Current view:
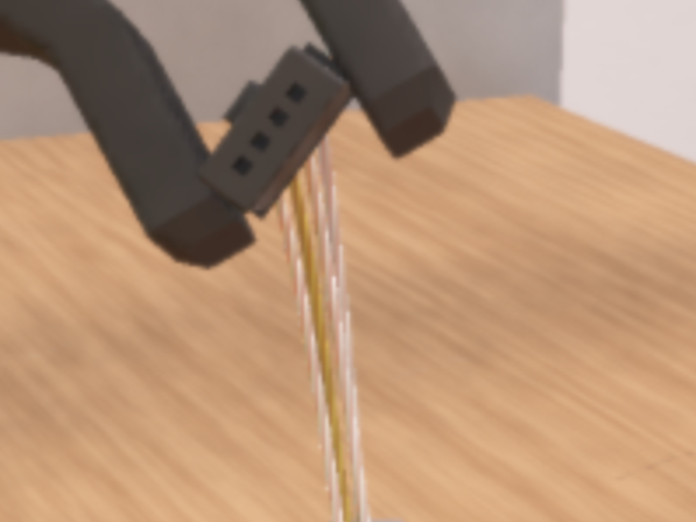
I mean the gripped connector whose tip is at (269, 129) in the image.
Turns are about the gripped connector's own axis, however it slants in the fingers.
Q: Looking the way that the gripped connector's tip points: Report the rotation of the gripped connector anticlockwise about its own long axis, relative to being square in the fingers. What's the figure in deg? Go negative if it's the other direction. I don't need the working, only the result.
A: -23.1
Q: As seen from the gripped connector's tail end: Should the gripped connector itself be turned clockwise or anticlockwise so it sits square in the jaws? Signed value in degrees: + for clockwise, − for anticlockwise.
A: -23.1
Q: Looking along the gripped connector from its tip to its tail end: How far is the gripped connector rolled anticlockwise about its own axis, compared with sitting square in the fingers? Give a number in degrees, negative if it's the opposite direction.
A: 23.1
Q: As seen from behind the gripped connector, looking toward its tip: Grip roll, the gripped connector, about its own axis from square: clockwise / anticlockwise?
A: Clockwise
